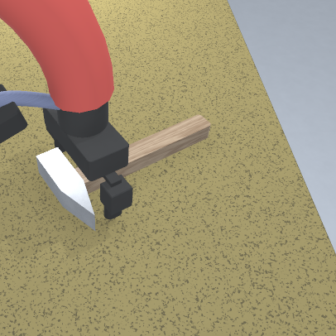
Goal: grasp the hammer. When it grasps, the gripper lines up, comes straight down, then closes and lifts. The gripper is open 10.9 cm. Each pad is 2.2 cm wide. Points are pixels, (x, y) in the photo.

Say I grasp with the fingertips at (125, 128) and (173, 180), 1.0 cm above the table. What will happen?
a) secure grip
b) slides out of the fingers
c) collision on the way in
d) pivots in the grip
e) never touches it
d
